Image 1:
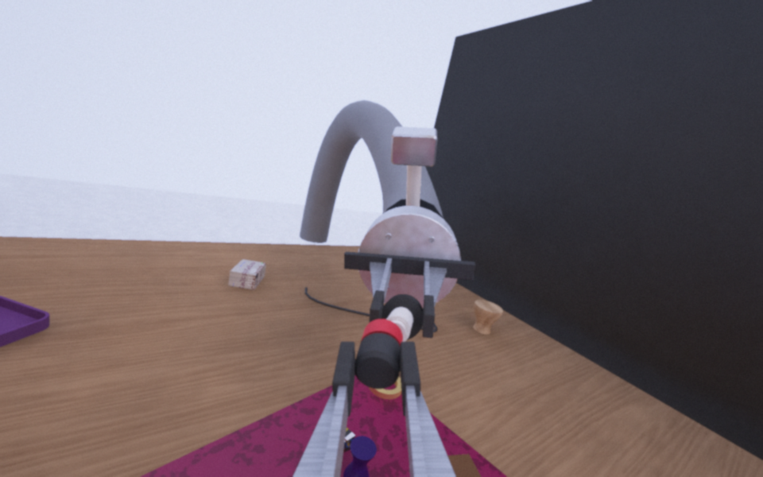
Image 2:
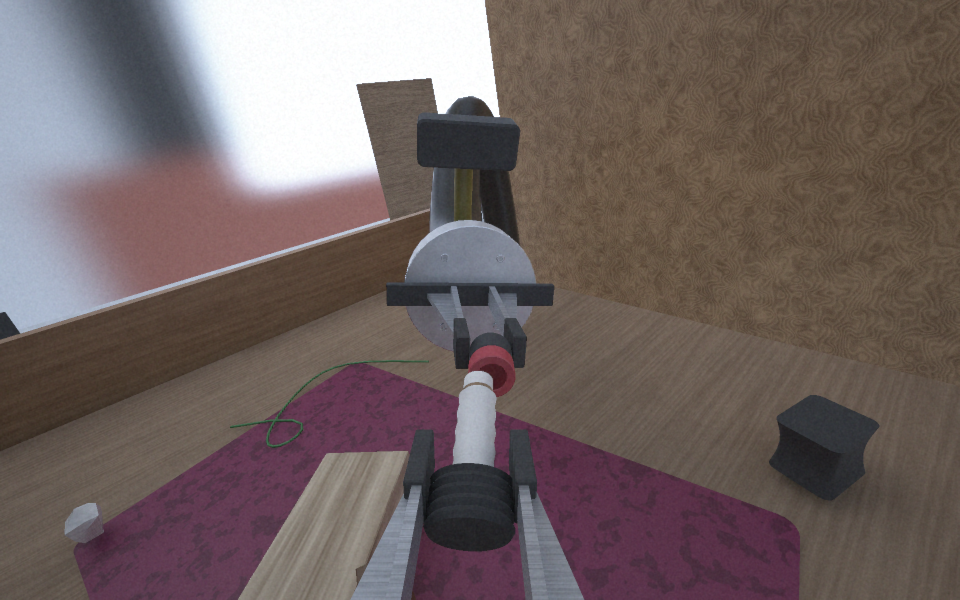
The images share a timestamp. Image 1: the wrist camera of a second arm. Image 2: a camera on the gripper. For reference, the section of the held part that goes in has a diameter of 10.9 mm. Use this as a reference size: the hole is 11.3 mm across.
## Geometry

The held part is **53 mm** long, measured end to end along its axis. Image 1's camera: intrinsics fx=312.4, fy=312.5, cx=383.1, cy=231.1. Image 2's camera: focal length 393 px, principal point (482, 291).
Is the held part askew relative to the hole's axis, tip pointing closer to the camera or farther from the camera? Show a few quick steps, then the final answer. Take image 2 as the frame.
If it were straight, the held part would be seen about 30° from end-on
It's seen about 52° from end-on
Its rear end leans 52 - 30 = 22° farther from the camera, so its tip points closer to the camera
Answer: Closer
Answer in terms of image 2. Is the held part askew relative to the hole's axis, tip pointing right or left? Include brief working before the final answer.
Tip at (478, 379)
50 mm back along its center line: (469, 523)
If it were straight, that would be at (478, 478)
The difference has a component of 11.0 px left
At about 3.73 px/mm, that's 11.0 / 3.73 = 2.9 mm
Its rear end leans asin(2.9 / 50) = 3° that way, so its tip points right
Answer: Right
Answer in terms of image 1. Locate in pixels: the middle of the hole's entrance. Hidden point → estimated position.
(383, 335)
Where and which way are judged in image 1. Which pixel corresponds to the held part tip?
(394, 333)
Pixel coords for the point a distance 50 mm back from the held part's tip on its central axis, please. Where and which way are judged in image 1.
(403, 314)
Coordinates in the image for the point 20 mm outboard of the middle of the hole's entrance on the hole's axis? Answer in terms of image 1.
(387, 312)
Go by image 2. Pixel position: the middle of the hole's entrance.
(491, 377)
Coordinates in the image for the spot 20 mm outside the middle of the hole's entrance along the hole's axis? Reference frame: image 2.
(493, 407)
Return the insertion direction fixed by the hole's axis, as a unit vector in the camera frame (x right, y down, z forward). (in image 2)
[-0.01, -0.29, 0.96]
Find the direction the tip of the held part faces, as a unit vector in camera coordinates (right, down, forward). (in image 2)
[0.04, -0.63, 0.78]
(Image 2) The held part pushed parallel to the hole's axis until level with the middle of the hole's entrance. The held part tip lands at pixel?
(478, 377)
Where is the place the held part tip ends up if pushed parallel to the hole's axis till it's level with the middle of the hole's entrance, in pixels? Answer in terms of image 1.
(394, 336)
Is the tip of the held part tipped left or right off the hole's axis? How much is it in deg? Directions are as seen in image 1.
Left, 5°
